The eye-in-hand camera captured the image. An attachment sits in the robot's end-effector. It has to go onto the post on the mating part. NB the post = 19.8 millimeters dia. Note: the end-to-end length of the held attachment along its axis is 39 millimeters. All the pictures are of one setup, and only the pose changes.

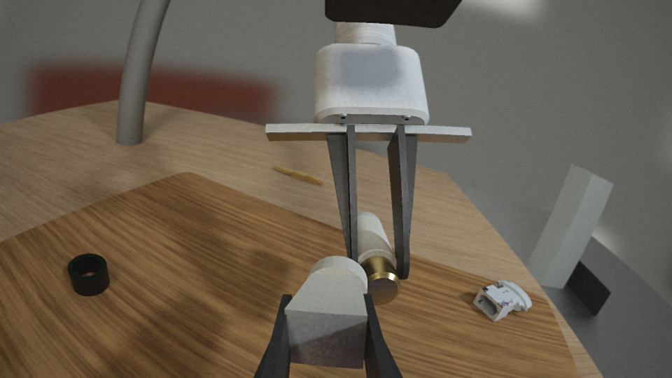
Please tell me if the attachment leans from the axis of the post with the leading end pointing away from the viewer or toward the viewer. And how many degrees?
2 degrees away
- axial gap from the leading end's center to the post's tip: 4 mm

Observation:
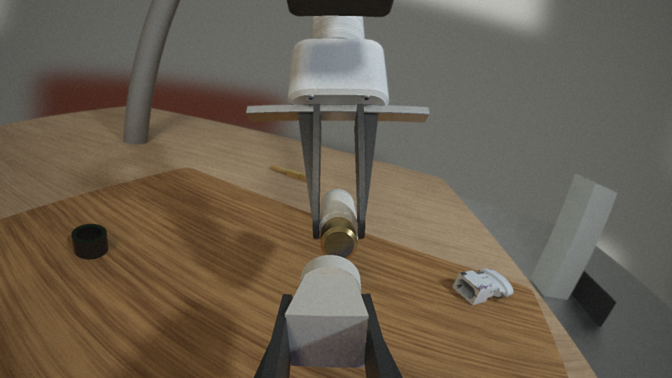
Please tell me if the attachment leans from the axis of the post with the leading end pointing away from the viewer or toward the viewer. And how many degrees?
4 degrees toward
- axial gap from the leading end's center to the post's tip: 29 mm

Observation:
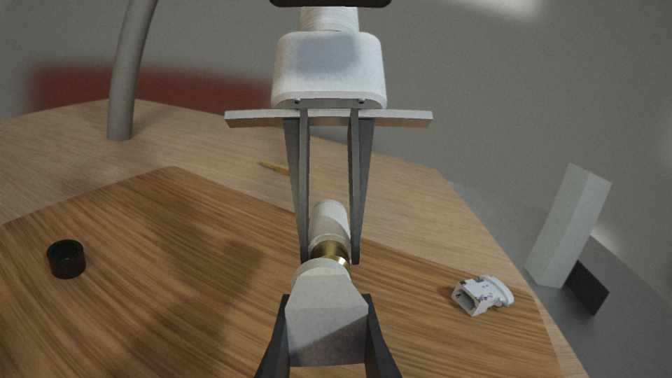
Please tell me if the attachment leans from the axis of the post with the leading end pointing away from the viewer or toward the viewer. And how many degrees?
5 degrees away
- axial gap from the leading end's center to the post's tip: 7 mm

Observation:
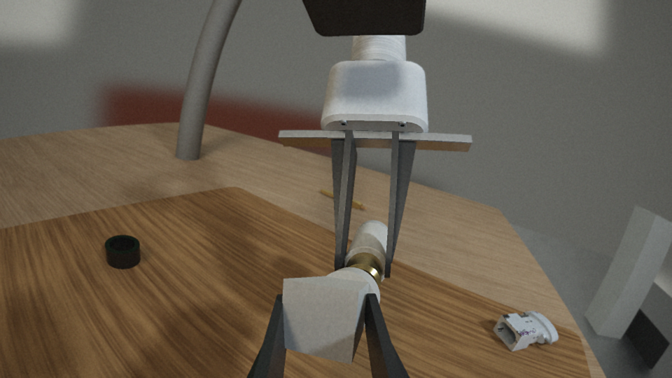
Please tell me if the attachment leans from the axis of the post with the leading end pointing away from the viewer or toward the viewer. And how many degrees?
12 degrees away
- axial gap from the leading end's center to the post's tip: 13 mm

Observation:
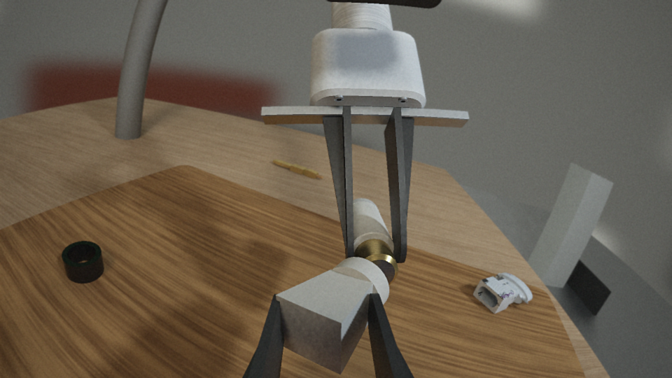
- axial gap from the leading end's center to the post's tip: 7 mm

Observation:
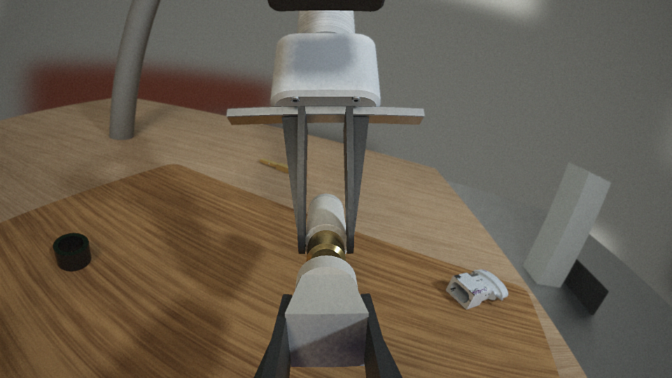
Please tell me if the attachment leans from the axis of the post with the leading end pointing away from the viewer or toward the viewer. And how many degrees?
0 degrees
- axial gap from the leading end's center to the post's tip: 16 mm

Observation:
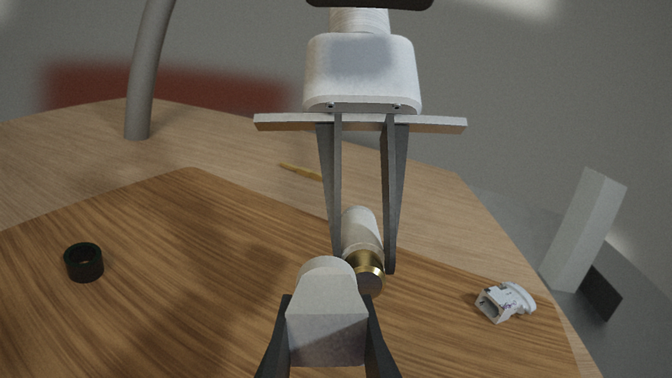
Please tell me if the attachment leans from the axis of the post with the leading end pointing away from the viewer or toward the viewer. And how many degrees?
0 degrees
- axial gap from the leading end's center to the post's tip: 1 mm

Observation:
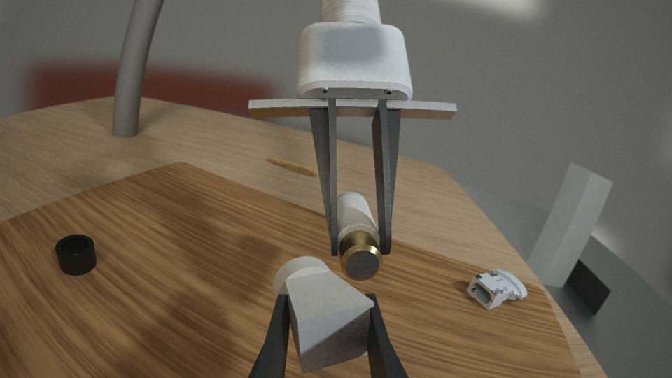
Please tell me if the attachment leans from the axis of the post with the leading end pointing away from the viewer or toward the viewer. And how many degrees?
1 degree toward
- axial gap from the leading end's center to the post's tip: 7 mm
